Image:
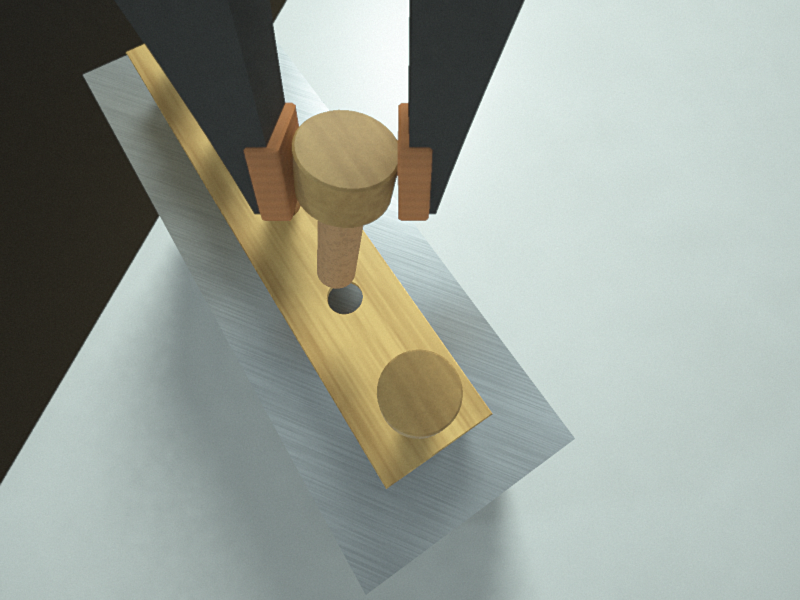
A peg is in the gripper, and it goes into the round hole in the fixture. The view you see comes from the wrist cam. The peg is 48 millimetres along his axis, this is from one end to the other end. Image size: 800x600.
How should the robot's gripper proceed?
Swing the peg's rear end 11.5° to the left and 3.3° nearer to the camera, pivoting on its lower end. Then slide it straight in.

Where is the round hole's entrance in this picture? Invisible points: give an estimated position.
[344, 297]

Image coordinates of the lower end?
[336, 271]

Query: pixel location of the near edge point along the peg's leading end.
[341, 287]

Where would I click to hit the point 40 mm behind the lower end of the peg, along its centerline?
[345, 174]

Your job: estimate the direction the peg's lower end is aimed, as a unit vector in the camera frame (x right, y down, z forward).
[-0.17, 0.44, 0.88]

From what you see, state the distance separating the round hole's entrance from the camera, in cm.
15.0 cm

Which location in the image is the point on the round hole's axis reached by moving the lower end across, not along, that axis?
[335, 270]

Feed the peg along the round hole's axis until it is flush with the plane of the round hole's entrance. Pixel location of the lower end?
[345, 297]

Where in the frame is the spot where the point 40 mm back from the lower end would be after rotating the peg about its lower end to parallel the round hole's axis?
[309, 192]
